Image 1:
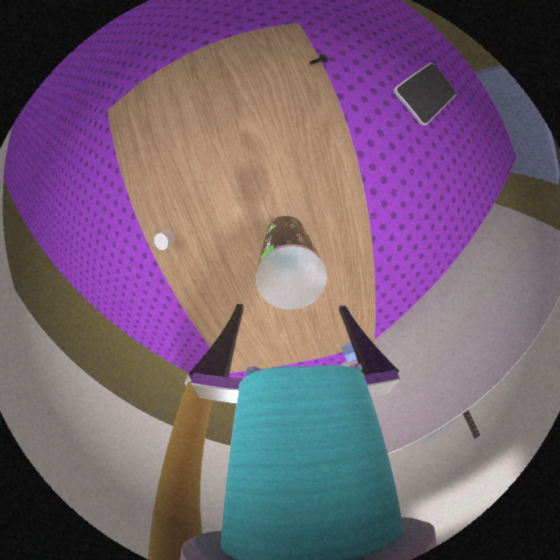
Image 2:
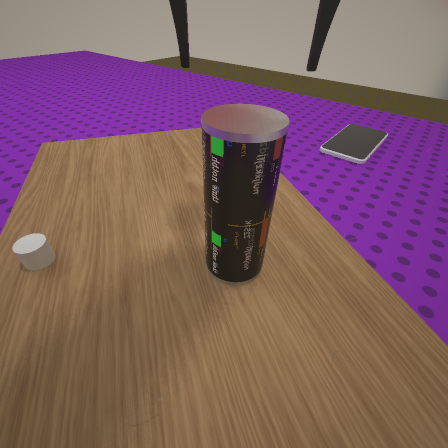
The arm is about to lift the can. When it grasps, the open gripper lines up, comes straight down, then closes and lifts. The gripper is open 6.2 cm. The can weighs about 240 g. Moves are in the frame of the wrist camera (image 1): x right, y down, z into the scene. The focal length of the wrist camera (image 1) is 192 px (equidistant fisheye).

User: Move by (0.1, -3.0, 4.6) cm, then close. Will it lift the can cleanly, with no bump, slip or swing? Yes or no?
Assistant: Yes

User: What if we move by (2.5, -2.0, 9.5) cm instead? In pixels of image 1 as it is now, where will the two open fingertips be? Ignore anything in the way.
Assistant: (281, 277) and (334, 278)

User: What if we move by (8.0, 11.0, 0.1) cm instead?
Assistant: (347, 429) and (405, 415)

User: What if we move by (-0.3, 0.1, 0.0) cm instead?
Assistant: (239, 308) and (334, 309)

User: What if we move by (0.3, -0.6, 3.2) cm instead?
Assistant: (254, 293) and (330, 294)
